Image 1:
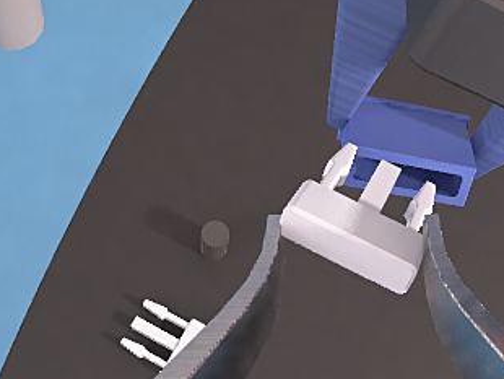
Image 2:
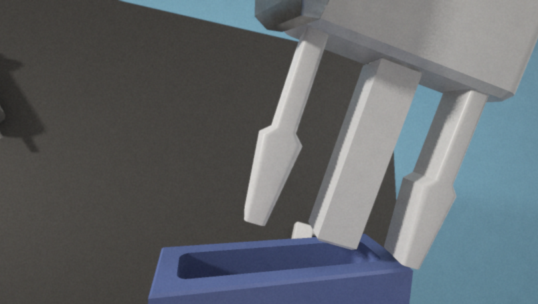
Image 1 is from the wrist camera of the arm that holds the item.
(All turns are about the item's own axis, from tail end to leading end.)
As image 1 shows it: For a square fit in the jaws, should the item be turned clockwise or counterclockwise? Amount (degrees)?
21.4° counterclockwise

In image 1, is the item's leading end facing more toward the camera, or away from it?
Away

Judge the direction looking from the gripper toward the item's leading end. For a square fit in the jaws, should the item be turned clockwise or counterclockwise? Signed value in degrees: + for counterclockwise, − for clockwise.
21.4
